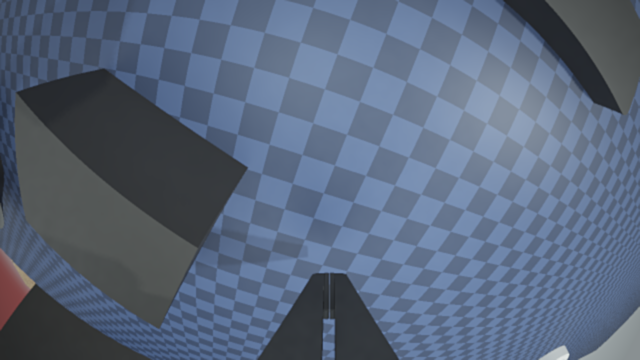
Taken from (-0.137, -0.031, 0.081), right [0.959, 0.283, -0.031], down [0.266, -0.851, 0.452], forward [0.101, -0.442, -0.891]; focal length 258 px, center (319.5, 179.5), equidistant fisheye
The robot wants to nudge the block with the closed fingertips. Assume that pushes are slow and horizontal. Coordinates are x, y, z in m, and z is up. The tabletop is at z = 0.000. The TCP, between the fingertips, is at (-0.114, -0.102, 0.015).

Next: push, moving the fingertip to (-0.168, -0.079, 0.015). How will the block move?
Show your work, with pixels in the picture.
The push goes from (329, 277) to (193, 189).
In the picture, it goes mostly left.
The center of mass is at (114, 197). Projected to the push's height, it's at (125, 188).
The push's line passes above the center of mass.
Pushing left, above the center of mass, turns it counterclockwise.
Answer: It slides, and turns counterclockwise by about 15° (seen from above).
